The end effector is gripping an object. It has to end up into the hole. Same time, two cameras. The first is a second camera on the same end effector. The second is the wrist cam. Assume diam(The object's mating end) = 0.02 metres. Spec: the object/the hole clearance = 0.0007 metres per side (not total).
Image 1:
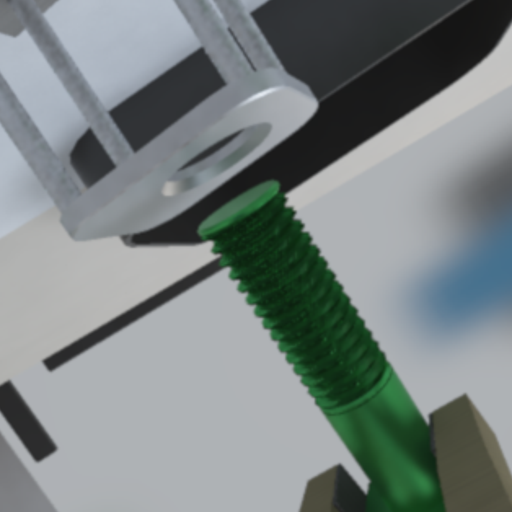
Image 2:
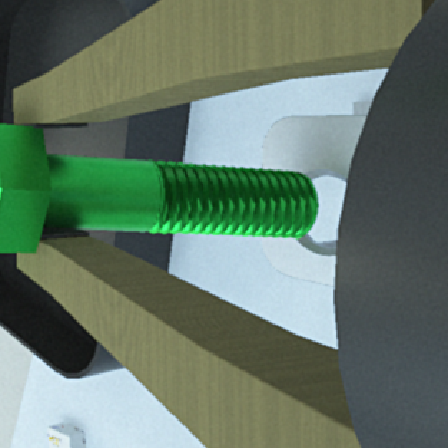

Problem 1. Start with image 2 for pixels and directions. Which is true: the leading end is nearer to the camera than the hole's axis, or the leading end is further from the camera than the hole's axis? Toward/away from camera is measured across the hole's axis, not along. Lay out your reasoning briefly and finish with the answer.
Image 2: leading end at [296, 204], hole at [322, 212]
Image 1: leading end at [236, 204], hole at [217, 160]
Let g be the gap along the axis, d the offset away from image 2's camera, and s the offset downward in image 2
s ≈ -3.0 mm
In image 2 it looks 6.5 mm out along the axis: 0.56 g + 0.83 d + 0.01 s = 6.5
In image 1 it looks 9.2 mm out along the axis: 0.98 g + 0.19 d - 0.1 s = 9.2
Solving: g = 8.7 mm, d = 2.0 mm
Answer: Further
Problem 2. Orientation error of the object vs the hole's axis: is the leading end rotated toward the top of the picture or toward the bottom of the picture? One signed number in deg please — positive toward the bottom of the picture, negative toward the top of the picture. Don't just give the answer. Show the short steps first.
Leading end at [296, 204]
50 mm back along its center line: [139, 195]
If it were straight, that would be at [170, 216]
The difference has a component of 25.5 px toward the top of the picture
At about 3.83 px/mm, that's 25.5 / 3.83 = 6.7 mm
Its tail end leans asin(6.7 / 50) = 8° that way, so its leading end points toward the bottom of the picture
Answer: 8
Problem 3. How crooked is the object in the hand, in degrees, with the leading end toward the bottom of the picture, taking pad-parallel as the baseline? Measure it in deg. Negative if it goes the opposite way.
6
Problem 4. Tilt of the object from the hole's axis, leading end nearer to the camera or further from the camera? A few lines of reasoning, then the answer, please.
Leading end at [296, 204]
50 mm back along its center line: [139, 195]
If it were straight, that would be at [170, 216]
The difference has a component of 33.3 px further from the camera
At about 2.68 px/mm, that's 33.3 / 2.68 = 12.4 mm
Its tail end leans asin(12.4 / 50) = 14° that way, so its leading end points nearer to the camera
Answer: Nearer
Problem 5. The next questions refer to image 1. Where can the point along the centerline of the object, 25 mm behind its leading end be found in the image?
[300, 303]
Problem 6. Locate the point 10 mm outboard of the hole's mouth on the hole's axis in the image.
[245, 203]
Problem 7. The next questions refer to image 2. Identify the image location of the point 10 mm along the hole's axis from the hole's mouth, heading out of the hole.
[301, 214]
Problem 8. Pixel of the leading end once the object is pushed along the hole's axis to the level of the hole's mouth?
[315, 202]
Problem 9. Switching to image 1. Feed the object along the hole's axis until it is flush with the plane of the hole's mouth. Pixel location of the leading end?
[212, 167]
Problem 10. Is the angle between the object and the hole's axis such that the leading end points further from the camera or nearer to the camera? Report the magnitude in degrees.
16° nearer
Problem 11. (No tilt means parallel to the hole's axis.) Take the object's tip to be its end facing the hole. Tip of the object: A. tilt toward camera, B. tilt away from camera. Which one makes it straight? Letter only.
B
